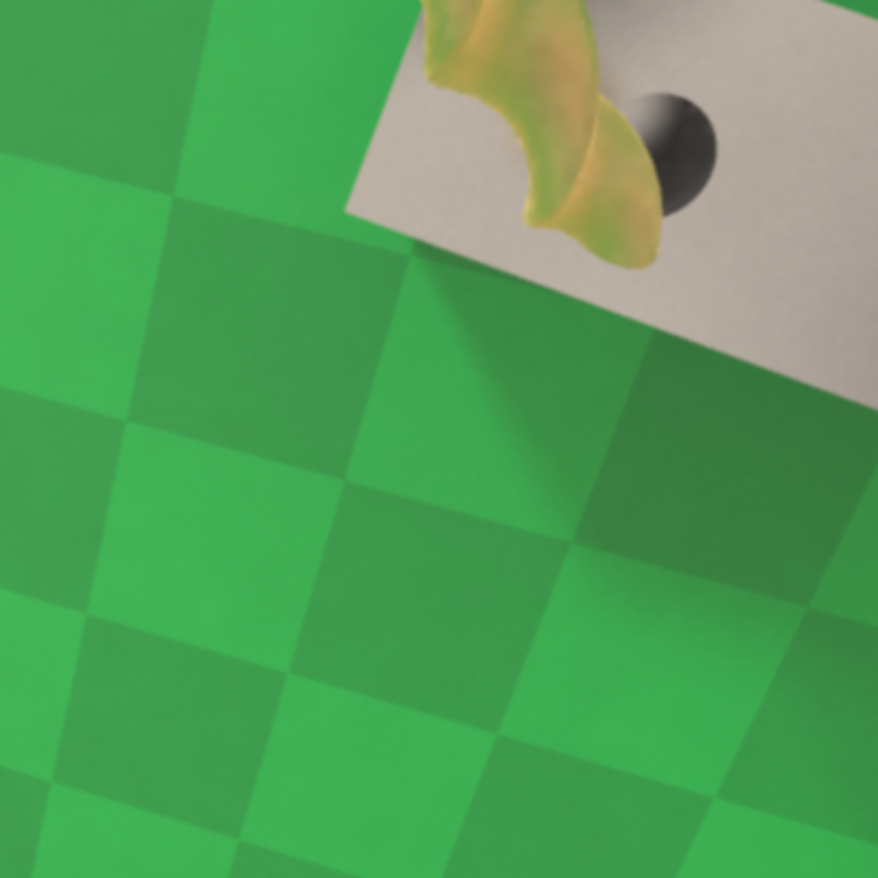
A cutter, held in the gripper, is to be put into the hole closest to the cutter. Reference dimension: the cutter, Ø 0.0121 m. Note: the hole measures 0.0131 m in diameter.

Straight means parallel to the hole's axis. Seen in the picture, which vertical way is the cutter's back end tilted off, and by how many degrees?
Up, 29°
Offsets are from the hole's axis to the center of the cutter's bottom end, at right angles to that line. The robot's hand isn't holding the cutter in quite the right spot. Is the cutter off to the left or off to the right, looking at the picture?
It's off to the left.
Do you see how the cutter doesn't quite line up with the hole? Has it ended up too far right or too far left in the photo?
It's ended up too far left.
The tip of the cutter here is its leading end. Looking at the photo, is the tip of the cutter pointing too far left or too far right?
It's pointing too far right.
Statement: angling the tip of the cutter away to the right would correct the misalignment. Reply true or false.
false
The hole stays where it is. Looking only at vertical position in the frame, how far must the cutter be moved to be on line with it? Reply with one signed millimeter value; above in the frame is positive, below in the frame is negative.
+4.7 mm
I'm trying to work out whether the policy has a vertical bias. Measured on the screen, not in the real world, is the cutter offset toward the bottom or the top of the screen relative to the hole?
Bottom
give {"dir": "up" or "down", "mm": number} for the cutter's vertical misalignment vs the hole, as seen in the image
{"dir": "down", "mm": 4.7}
